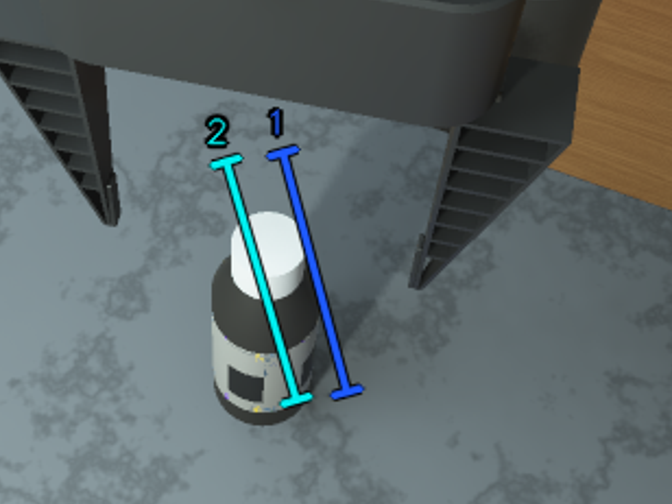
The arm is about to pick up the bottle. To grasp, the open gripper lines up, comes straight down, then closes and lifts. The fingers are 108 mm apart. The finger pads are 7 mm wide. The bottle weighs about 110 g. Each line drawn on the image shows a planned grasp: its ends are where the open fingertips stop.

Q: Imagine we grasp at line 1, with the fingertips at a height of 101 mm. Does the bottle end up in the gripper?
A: No.
